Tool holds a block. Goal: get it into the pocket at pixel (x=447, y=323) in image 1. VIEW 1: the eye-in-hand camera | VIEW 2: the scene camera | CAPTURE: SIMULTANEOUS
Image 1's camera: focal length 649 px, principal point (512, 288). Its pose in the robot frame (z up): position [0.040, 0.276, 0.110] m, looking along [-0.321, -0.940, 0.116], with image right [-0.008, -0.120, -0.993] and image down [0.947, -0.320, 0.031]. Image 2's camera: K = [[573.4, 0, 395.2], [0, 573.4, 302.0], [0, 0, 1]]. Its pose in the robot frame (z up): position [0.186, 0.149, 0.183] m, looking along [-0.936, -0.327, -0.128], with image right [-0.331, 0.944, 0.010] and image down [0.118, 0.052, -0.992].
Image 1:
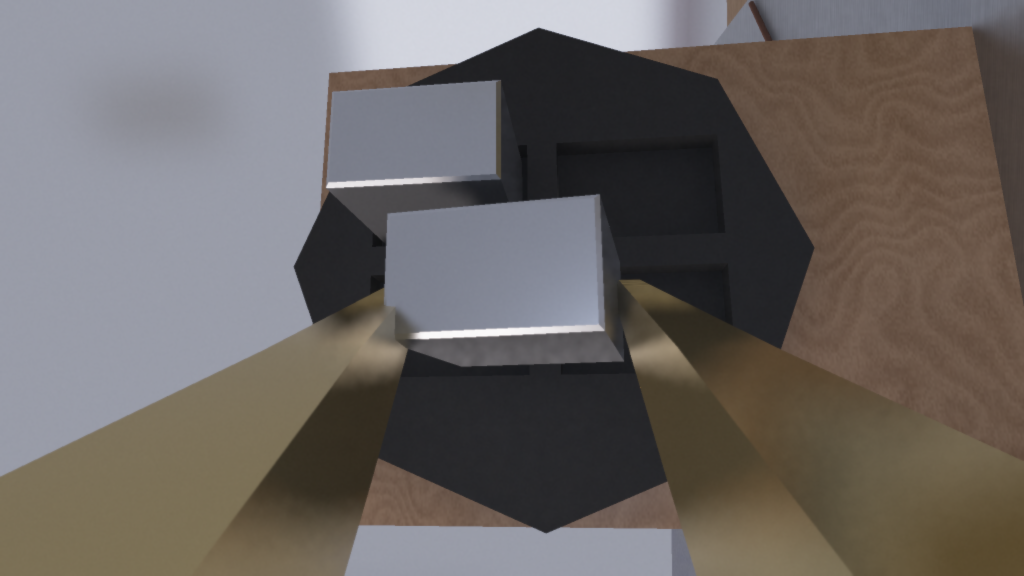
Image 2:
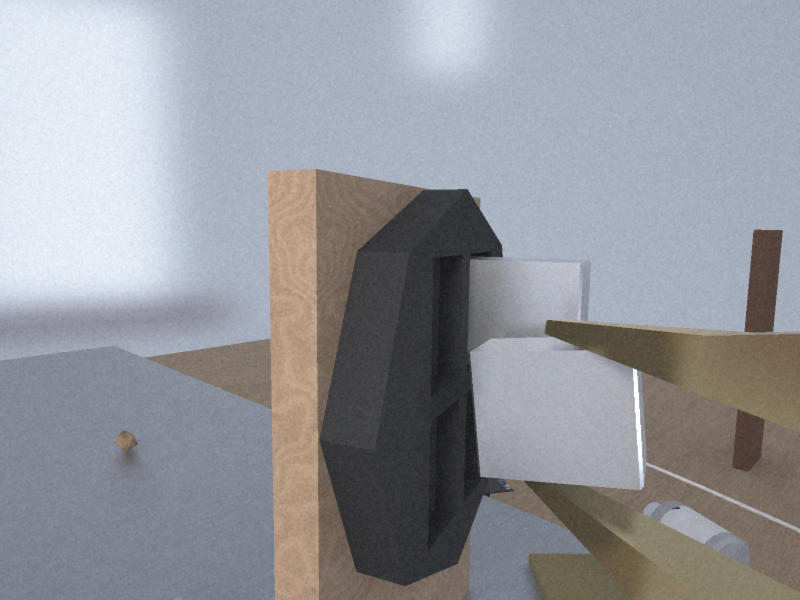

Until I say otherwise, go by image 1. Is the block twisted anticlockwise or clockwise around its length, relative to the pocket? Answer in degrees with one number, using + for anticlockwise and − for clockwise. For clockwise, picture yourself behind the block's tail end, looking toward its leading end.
0

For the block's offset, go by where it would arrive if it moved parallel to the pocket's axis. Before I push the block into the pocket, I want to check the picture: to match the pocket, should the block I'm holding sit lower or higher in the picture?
higher

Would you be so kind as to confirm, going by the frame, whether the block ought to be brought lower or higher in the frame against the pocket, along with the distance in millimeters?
Higher, 0.9 mm

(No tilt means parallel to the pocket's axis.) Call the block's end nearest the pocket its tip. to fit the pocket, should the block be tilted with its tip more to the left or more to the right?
left

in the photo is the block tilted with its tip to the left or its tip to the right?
right

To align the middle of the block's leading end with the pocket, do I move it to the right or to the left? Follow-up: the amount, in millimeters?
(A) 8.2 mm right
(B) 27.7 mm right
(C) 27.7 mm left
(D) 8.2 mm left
C

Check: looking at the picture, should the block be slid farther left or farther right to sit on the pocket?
Farther left

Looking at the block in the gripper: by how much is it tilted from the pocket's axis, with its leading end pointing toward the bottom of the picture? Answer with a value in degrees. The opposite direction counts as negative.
0
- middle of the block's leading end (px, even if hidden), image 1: (540, 315)
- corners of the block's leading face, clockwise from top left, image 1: (466, 276), (616, 266), (620, 358), (466, 363)
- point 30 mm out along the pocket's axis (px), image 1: (420, 302)
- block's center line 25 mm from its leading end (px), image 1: (518, 295)
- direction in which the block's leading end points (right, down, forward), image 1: [0.23, 0.22, 0.95]
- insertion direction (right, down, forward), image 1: [0.12, 0.22, 0.97]
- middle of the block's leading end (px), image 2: (483, 404)
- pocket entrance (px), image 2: (447, 322)
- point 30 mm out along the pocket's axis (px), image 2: (532, 329)
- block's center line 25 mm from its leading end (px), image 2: (556, 406)
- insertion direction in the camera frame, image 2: [-0.91, -0.06, 0.42]
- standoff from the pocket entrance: 14.3 mm
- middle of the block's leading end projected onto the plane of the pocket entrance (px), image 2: (444, 398)
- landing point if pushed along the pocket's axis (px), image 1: (544, 324)

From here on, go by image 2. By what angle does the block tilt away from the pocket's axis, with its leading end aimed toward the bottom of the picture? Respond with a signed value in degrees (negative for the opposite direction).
6
